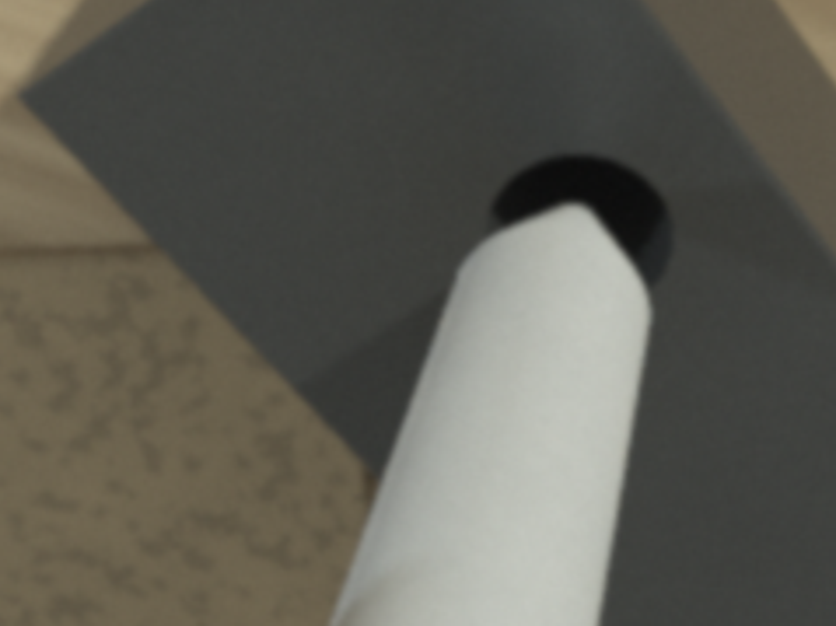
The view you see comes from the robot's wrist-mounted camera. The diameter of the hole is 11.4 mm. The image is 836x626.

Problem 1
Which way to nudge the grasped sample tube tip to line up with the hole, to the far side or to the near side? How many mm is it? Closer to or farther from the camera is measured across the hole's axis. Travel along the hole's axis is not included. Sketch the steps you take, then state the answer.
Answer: Leading end at (573, 225), hole at (579, 237)
Gap along the axis ≈ 3.7 mm
Pushed straight in, it lands at (575, 194)
Its miss has a component of 41.8 px to the near side
Scale that way ≈ 14.54 px/mm
Offset = 41.8 / 14.54 = 2.9 mm
So: far side, 2.9 mm
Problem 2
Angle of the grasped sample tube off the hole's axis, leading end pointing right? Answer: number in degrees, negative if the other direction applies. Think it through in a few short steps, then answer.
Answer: Leading end at (573, 225)
30 mm back along its center line: (483, 561)
If it were straight, that would be at (546, 576)
The difference has a component of 63.9 px left
At about 23.36 px/mm, that's 63.9 / 23.36 = 2.7 mm
Its tail end leans asin(2.7 / 30) = 5° that way, so its leading end points right
So: +5
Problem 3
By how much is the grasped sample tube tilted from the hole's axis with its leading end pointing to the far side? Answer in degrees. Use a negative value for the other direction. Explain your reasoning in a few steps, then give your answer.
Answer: If it were straight, the grasped sample tube would be seen about 30° from end-on
It's seen about 30° from end-on
Its tail end leans 30 - 30 = 0°
So: 0
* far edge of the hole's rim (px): (573, 316)
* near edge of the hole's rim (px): (585, 153)
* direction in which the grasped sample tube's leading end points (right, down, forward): [0.14, -0.45, 0.88]
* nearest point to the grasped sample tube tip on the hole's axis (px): (577, 269)
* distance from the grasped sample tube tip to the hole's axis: 2.9 mm
